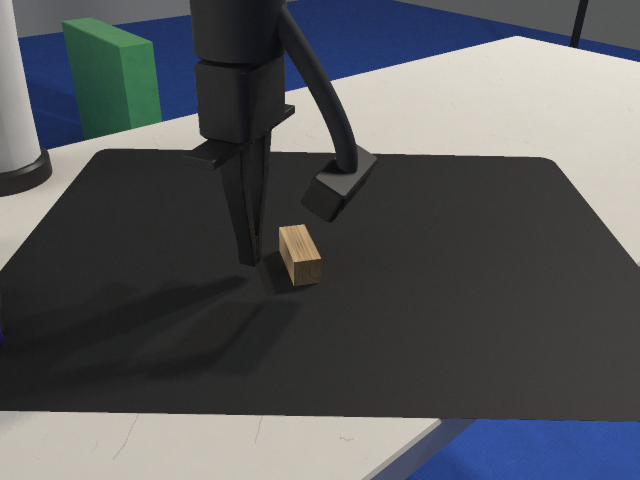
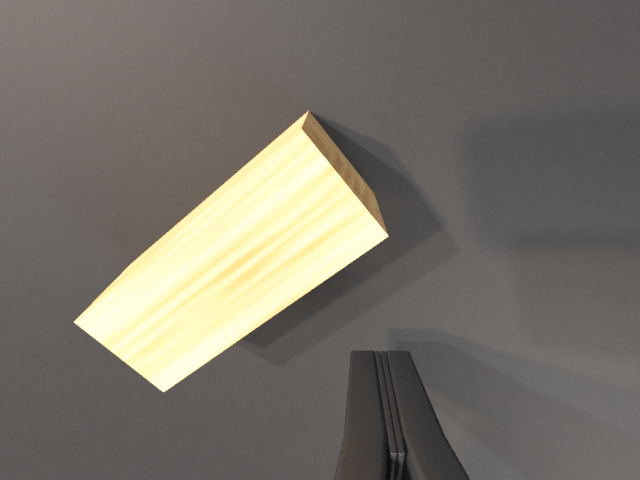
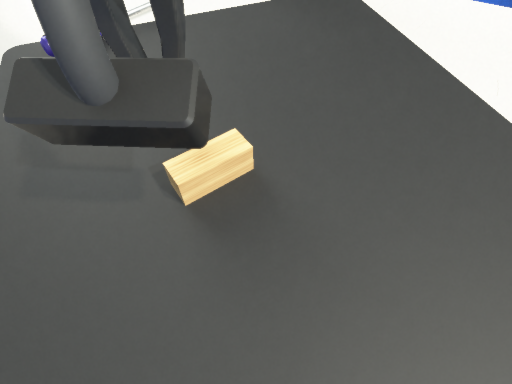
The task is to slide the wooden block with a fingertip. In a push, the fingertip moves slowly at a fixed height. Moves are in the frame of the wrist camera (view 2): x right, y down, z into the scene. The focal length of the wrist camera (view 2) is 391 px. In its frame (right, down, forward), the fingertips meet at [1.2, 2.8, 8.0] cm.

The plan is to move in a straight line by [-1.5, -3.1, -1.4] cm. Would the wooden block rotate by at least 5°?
Yes
